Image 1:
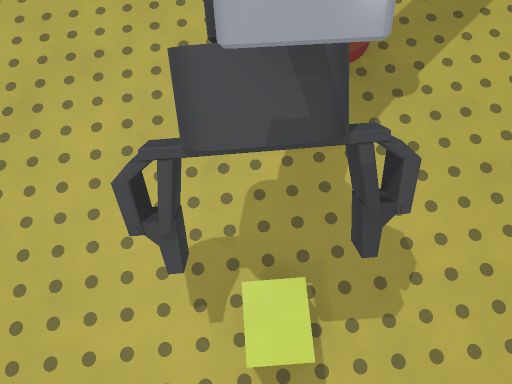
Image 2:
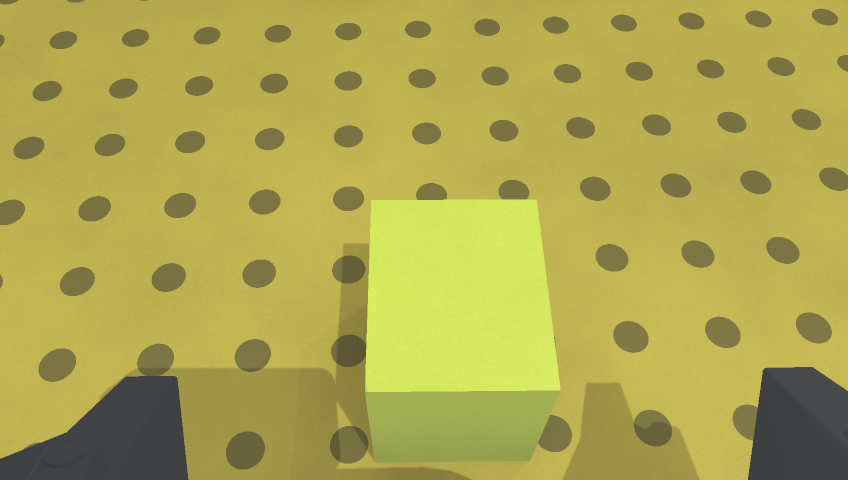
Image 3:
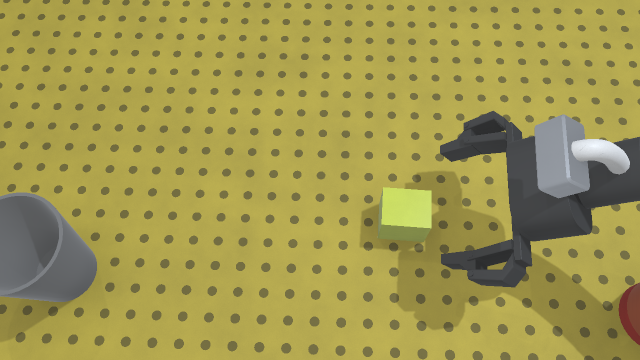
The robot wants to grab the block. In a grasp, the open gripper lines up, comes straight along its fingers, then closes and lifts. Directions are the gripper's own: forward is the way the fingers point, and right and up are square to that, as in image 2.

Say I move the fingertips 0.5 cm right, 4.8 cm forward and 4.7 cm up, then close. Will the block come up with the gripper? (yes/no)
no

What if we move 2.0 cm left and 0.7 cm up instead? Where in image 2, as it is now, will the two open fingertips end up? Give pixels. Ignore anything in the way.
[53, 398] and [638, 389]

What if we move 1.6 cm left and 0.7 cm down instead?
[91, 472] and [657, 463]

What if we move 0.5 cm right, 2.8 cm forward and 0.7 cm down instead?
[254, 389] and [712, 382]

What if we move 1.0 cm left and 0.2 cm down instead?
[124, 449] and [694, 440]

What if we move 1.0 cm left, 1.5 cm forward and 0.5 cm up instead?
[148, 367] and [667, 360]

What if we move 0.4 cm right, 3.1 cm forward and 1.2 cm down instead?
[252, 406] and [699, 399]
